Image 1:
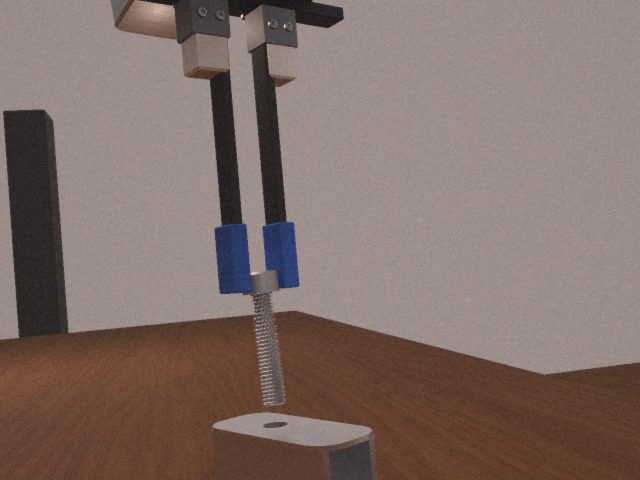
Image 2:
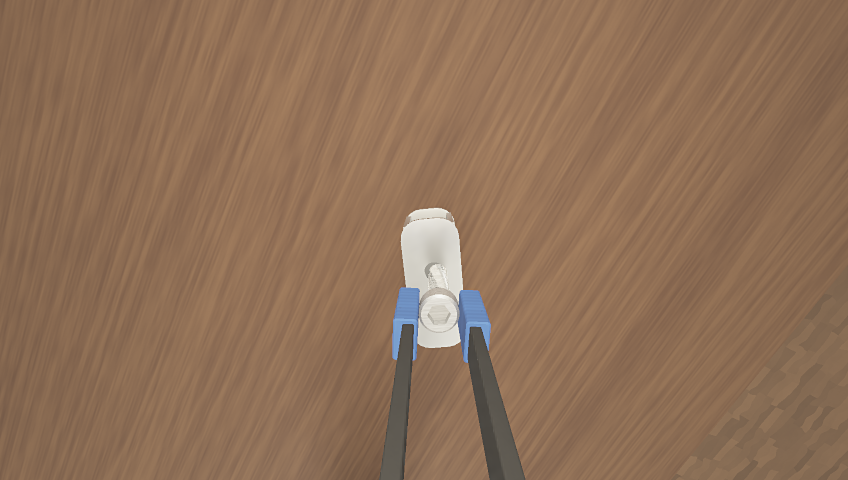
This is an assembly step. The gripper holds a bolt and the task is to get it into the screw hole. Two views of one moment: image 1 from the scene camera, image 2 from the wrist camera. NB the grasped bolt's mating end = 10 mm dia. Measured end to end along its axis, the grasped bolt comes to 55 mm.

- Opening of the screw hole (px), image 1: [275, 424]
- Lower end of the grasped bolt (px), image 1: [275, 403]
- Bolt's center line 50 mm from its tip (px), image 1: [260, 284]
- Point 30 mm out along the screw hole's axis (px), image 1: [269, 351]
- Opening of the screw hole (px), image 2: [433, 271]
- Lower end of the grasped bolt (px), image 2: [438, 273]
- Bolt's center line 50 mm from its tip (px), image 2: [438, 309]
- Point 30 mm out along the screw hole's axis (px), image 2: [434, 292]
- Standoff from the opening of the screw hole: 8 mm
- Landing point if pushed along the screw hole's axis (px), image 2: [437, 268]
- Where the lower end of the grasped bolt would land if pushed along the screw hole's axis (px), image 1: [276, 423]

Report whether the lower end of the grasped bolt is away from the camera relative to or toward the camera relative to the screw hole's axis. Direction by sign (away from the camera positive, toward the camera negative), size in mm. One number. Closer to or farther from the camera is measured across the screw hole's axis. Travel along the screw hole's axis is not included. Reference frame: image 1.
3

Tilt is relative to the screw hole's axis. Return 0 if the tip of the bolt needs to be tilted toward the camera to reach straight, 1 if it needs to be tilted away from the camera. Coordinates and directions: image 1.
1

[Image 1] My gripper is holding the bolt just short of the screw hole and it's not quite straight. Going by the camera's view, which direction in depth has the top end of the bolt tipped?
Away from the camera

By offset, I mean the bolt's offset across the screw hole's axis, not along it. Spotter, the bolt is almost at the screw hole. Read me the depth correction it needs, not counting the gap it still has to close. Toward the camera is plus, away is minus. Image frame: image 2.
-2 mm
